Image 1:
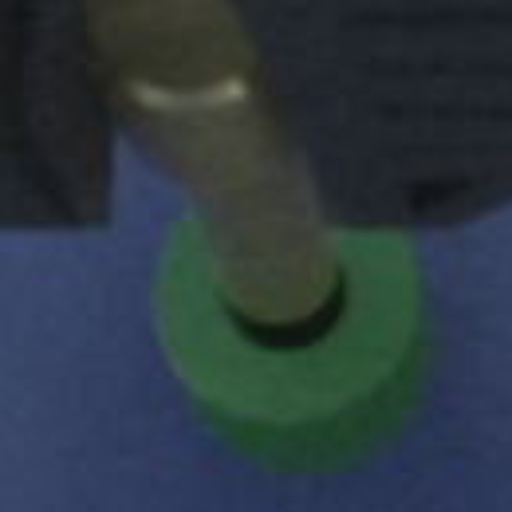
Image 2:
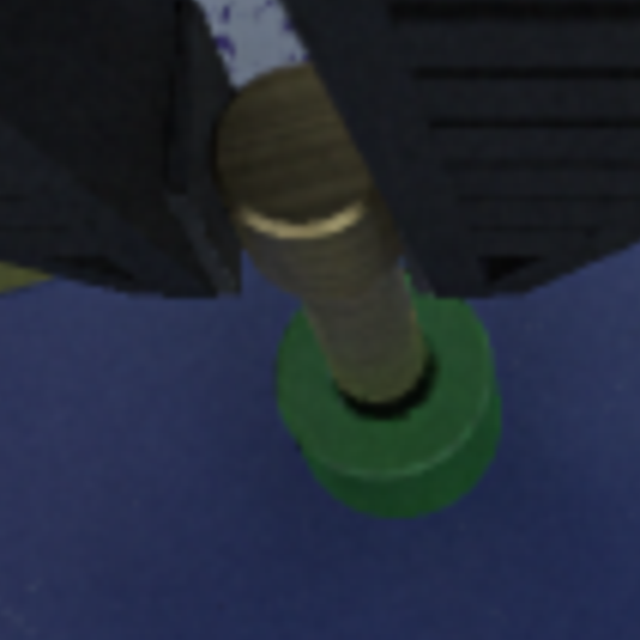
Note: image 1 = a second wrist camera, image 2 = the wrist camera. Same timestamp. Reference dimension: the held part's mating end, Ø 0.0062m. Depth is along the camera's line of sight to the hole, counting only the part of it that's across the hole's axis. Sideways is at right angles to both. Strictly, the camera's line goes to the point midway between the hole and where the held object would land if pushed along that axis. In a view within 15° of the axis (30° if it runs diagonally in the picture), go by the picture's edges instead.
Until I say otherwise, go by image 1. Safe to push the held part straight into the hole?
Yes. It's lined up and straight, so push it straight in.
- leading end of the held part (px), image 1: (278, 267)
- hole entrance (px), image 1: (285, 290)
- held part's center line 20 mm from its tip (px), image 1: (229, 121)
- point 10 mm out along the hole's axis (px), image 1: (263, 228)
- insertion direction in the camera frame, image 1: [0.00, 0.30, 0.95]
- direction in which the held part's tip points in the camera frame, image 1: [0.00, 0.30, 0.95]
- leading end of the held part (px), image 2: (376, 354)
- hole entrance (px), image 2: (383, 369)
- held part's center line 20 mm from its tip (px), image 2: (336, 241)
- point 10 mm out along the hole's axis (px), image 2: (365, 319)
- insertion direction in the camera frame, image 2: [0.00, 0.30, 0.95]
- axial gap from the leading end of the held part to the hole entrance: 3.6 mm
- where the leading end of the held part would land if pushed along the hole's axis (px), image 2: (383, 371)
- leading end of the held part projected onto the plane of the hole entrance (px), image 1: (285, 288)
